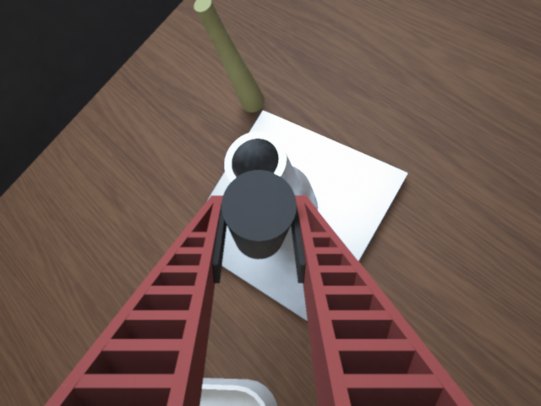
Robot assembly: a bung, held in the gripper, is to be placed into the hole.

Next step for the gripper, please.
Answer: Tilt the bung's top 15.2° to the left and 2.5° toward the bottom of the picture, pivoting on its tip. Move the bung 3.3 mm to the left and 38.4 mm toward the top of the picture. Then guide it straight in.

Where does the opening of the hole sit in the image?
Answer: (254, 160)

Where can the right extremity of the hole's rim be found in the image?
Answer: (279, 158)

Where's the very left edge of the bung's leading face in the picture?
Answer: (233, 234)

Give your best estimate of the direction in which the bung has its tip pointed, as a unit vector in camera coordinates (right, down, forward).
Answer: [0.00, 0.32, 0.95]

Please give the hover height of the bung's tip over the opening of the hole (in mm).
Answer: 4.3 mm

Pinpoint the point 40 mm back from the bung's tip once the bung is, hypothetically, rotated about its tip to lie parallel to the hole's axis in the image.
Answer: (229, 211)

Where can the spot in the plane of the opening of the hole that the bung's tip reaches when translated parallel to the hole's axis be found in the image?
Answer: (261, 236)

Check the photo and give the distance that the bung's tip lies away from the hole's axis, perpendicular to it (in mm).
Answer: 38.5 mm

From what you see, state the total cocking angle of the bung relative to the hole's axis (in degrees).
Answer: 15.5°
